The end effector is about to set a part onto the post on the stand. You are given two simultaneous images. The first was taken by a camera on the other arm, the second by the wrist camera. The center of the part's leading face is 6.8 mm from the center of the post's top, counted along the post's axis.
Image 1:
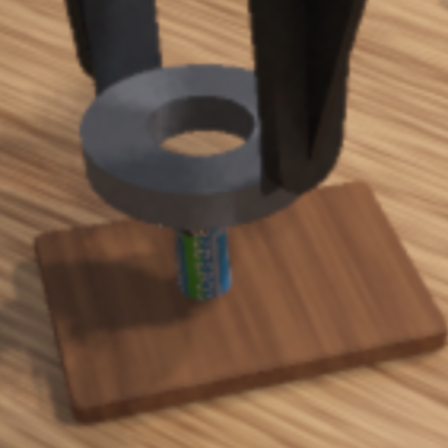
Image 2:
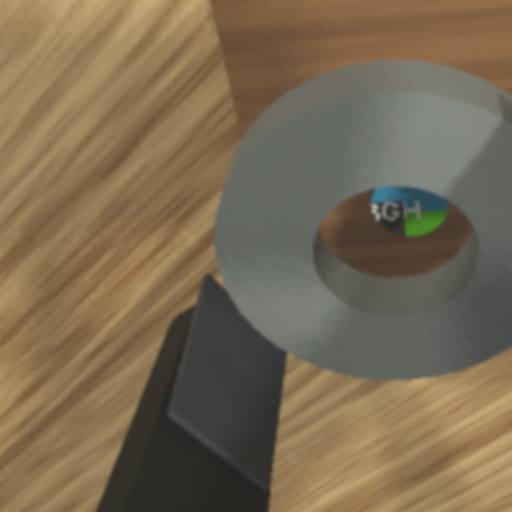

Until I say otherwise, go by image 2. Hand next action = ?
It's lined up and straight, so push it straight on.
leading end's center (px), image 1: x=203, y=160
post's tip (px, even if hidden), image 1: x=196, y=193
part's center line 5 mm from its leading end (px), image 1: x=202, y=140
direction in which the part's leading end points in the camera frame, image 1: [-0.06, 0.71, 0.70]
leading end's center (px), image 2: x=395, y=218
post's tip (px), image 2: x=410, y=205
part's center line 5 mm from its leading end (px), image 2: x=395, y=238
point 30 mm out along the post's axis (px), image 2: x=415, y=337
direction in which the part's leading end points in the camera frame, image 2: [0.00, -0.64, 0.77]
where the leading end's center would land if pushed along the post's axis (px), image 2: x=395, y=192
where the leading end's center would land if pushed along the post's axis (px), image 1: x=205, y=186
